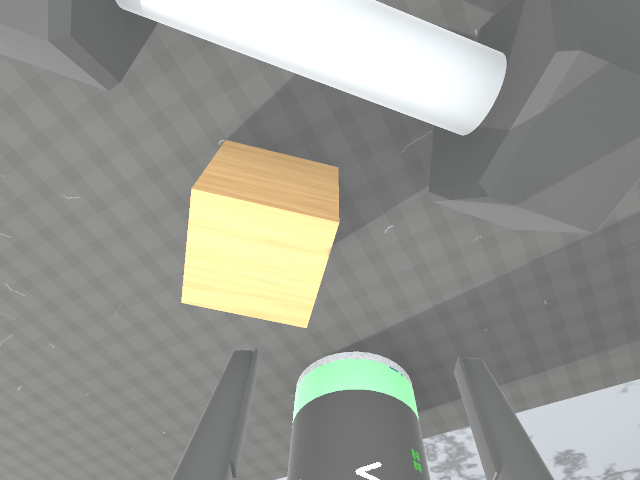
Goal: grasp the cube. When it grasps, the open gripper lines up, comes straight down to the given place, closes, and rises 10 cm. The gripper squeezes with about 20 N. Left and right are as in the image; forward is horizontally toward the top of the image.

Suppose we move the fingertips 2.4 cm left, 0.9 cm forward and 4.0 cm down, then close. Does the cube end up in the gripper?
No.

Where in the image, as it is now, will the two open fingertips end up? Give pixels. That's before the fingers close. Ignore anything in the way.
[211, 258] and [370, 263]

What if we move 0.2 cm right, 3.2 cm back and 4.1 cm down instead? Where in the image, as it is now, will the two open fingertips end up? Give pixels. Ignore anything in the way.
[283, 336] and [423, 341]

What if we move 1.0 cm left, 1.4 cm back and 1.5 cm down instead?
[240, 353] and [410, 359]

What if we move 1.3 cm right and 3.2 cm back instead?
[302, 422] and [477, 429]

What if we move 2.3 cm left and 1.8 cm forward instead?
[171, 309] and [382, 316]
